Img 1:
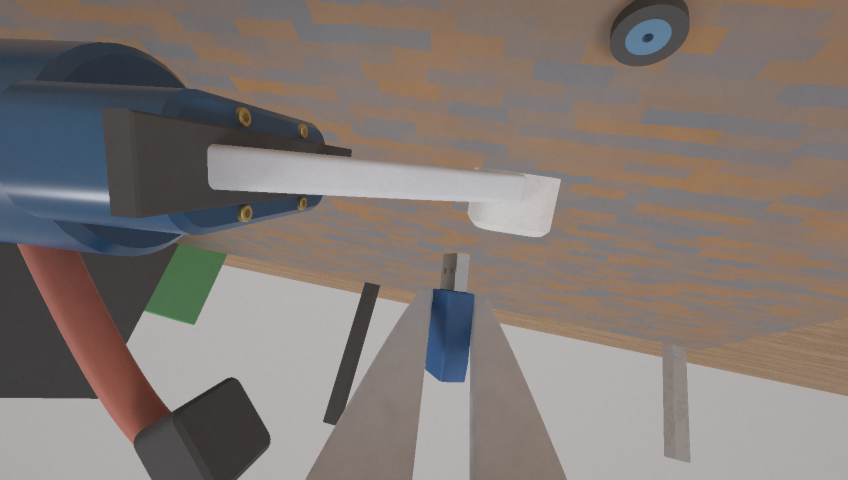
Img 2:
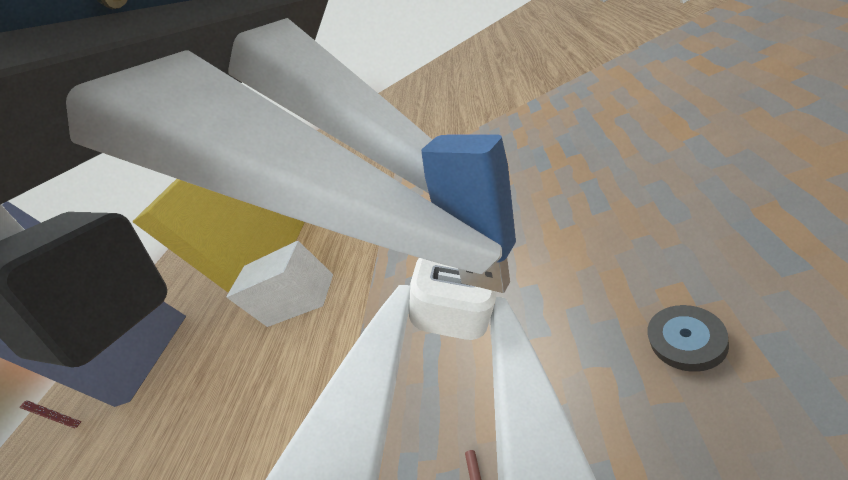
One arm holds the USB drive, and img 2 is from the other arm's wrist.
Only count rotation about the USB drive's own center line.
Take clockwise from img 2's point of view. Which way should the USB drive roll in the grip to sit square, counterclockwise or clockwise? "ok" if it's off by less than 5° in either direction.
Counterclockwise
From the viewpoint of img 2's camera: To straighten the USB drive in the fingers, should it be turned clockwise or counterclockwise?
Counterclockwise
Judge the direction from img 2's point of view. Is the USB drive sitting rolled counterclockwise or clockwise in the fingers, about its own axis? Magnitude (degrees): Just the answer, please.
20° clockwise
